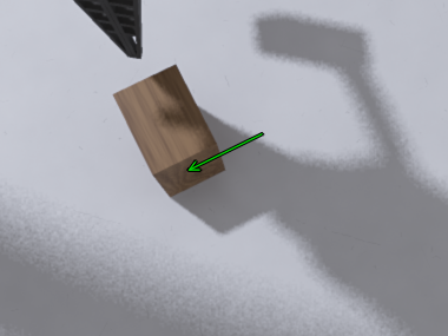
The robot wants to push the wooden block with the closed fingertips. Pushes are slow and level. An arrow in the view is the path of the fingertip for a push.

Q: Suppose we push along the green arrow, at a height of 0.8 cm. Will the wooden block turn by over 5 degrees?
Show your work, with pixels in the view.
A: The push goes from [262, 133] to [189, 169].
In the view, it goes mostly left.
The center of mass is at [172, 134]. Projected to the push's height, it's at [178, 144].
The push's line passes below the center of mass.
Pushing left, below the center of mass, turns it clockwise.
Answer: Yes
